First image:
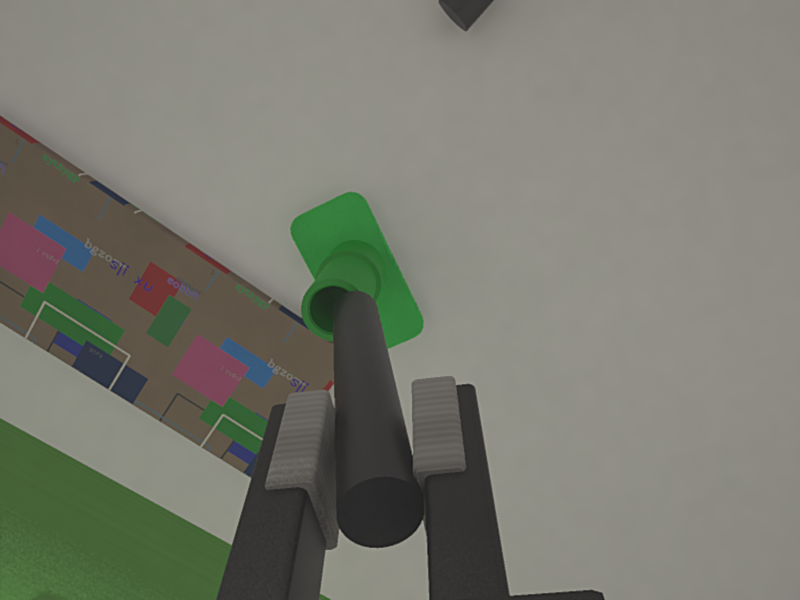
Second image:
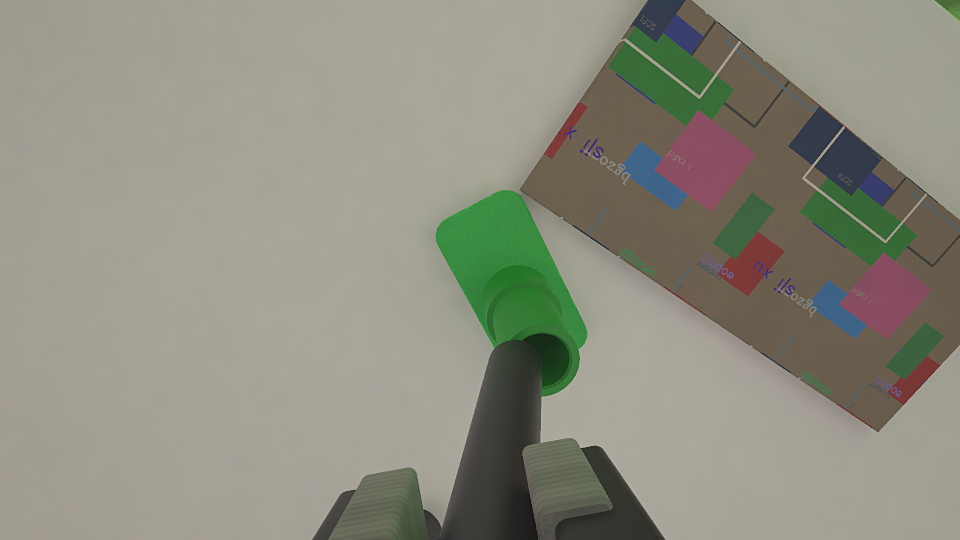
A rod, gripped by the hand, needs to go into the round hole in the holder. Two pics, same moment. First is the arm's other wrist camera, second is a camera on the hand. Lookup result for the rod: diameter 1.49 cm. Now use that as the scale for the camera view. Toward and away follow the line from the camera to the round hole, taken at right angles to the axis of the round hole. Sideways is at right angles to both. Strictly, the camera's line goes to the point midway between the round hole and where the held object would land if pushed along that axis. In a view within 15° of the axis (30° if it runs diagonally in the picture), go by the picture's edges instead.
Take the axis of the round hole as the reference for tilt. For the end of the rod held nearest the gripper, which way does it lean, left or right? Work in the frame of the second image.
left
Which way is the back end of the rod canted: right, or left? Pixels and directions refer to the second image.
It's canted left.
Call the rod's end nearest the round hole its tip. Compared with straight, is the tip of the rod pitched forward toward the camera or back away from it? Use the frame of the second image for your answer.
The tip is pitched back away from the camera.
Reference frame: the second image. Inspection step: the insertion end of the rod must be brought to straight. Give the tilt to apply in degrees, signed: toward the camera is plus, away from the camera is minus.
6°
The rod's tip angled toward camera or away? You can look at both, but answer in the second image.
away
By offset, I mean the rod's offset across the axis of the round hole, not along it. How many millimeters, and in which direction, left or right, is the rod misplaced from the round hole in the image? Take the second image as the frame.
7.2 mm, left
